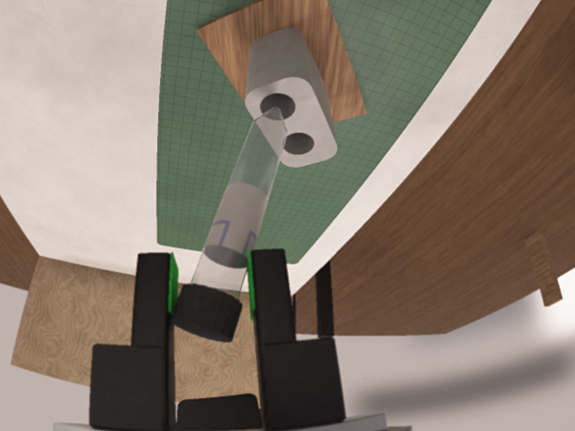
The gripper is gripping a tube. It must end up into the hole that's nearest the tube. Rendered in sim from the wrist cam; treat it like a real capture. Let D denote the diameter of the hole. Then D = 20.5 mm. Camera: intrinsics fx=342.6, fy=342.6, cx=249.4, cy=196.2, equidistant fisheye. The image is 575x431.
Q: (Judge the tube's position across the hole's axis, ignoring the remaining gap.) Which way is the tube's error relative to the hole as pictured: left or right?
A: Left
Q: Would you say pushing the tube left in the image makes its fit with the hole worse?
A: Yes
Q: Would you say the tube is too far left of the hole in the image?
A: Yes
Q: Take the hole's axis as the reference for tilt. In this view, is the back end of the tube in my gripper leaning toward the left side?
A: Yes
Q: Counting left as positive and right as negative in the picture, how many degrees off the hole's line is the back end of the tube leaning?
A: 13°
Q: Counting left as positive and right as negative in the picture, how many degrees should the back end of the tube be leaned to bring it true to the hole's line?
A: -13°
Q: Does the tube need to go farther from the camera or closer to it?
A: Farther from the camera, by 4.6 mm.
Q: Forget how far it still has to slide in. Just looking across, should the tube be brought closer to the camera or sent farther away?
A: farther away
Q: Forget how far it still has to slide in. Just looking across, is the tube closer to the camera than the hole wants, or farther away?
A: closer
